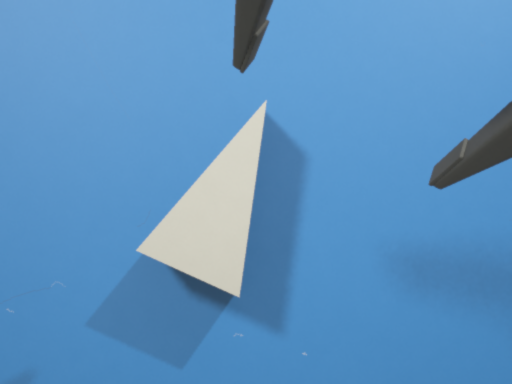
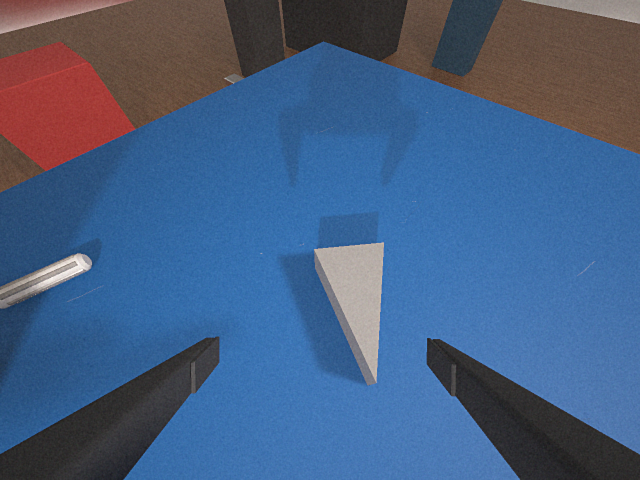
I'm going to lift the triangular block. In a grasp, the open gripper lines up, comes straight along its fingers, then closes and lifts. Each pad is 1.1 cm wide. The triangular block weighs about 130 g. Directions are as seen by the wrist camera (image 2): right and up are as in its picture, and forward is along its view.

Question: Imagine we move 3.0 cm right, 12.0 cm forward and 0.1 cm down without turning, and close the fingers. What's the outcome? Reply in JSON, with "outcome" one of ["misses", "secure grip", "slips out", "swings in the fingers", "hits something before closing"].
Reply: {"outcome": "secure grip"}

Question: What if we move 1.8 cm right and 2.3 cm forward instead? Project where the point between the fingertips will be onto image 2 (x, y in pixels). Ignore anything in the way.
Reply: [357, 330]

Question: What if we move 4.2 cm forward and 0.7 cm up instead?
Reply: [321, 306]

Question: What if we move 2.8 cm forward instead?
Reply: [322, 326]

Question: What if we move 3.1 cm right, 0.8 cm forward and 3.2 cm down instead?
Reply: [391, 413]

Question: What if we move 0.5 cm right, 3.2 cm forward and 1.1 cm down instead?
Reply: [330, 343]

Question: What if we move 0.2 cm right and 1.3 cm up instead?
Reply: [328, 319]

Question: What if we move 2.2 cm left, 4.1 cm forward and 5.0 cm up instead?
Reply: [284, 233]

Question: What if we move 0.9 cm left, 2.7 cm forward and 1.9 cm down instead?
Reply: [304, 364]
